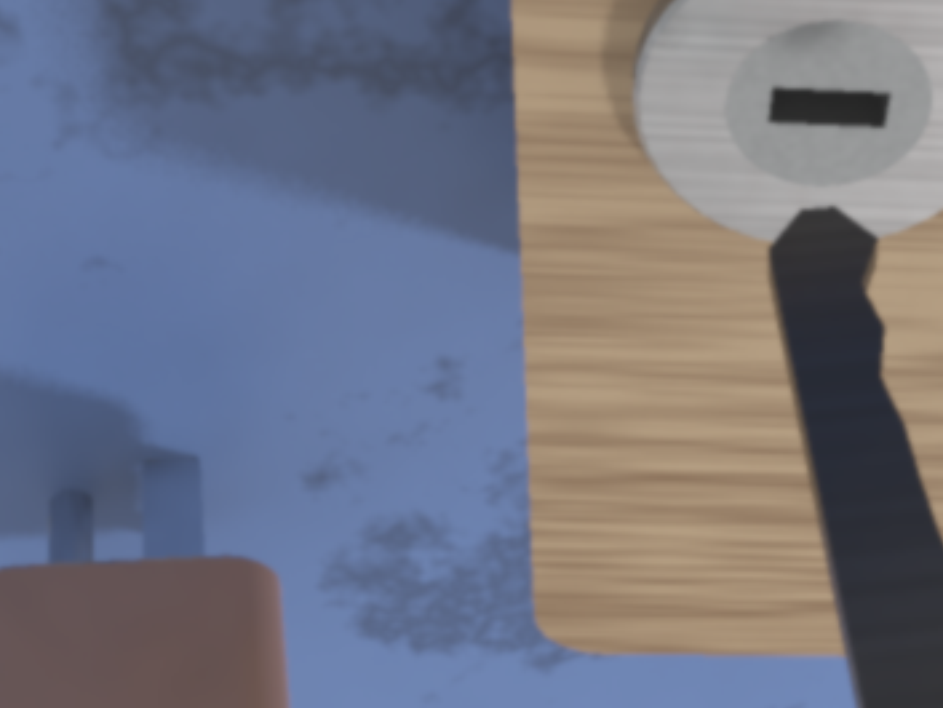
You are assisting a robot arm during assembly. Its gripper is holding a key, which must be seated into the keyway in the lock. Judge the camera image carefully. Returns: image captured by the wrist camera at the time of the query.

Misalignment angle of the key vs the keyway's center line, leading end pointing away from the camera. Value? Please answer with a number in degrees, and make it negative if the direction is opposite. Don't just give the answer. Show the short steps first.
If it were straight, the key would be seen about 43° from end-on
It's seen about 44° from end-on
Its rear end leans 44 - 43 = 1° further from the camera, so its leading end points nearer to the camera
So: -1
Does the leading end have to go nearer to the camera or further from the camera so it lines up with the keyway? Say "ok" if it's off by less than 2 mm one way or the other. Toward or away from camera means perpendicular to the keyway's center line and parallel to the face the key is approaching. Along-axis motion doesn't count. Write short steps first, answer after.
Leading end at (817, 221), keyway at (829, 107)
Gap along the axis ≈ 9.4 mm
Pushed straight in, it lands at (807, 117)
Its miss has a component of 7.7 px further from the camera
Scale that way ≈ 12.89 px/mm
Offset = 7.7 / 12.89 = 0.6 mm
So: ok
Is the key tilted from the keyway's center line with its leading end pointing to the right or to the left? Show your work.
Leading end at (817, 221)
30 mm back along its center line: (922, 660)
If it were straight, that would be at (859, 664)
The difference has a component of 63.2 px to the right
At about 21.7 px/mm, that's 63.2 / 21.7 = 2.9 mm
Its rear end leans asin(2.9 / 30) = 6° that way, so its leading end points to the left
So: Left
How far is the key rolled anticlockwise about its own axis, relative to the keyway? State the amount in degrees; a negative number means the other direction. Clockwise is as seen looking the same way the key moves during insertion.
+5
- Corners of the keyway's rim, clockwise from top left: (771, 86), (891, 91), (884, 127), (767, 122)
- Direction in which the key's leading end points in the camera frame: [-0.14, -0.76, 0.63]
